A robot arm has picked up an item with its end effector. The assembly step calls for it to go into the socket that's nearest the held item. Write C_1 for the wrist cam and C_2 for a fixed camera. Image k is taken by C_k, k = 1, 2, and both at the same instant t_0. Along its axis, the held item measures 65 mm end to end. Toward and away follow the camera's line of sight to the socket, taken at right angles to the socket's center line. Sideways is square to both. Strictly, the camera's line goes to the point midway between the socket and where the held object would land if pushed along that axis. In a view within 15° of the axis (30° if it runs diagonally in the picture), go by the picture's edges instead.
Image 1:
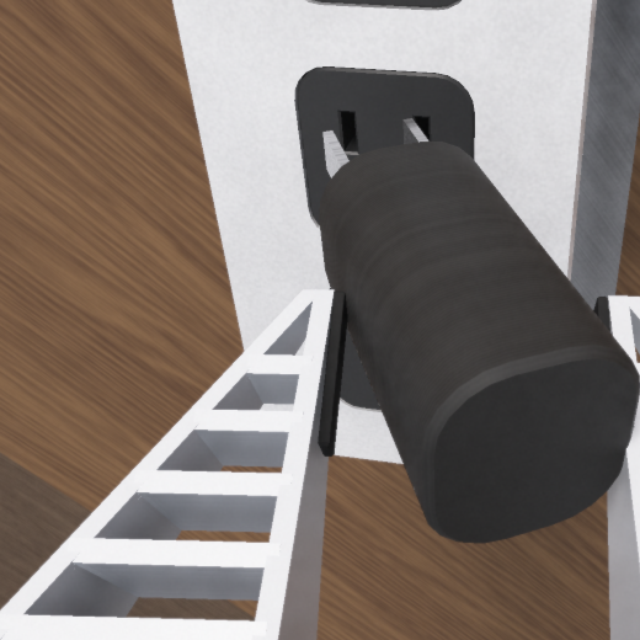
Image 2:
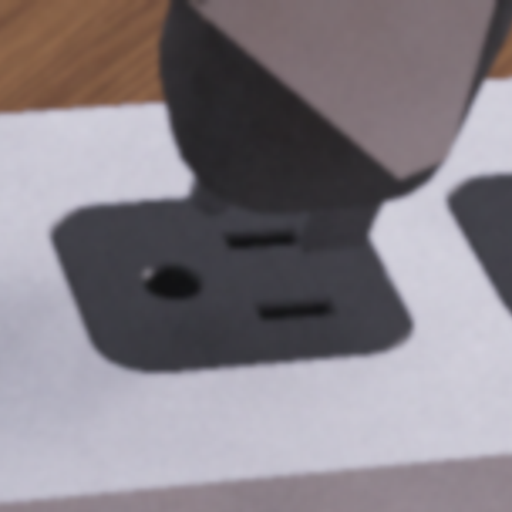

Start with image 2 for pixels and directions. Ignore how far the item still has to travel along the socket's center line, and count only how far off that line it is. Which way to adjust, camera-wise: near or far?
Near.

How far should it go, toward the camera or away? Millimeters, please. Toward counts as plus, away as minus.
+1.1 mm

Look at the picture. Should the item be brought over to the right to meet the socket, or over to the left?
left

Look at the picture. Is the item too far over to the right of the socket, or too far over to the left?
right

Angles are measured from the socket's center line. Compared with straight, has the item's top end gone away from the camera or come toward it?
Toward

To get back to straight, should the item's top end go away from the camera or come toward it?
Away

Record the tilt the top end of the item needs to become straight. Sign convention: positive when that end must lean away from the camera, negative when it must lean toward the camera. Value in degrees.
29°

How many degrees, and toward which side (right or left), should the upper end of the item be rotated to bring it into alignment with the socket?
7° to the left
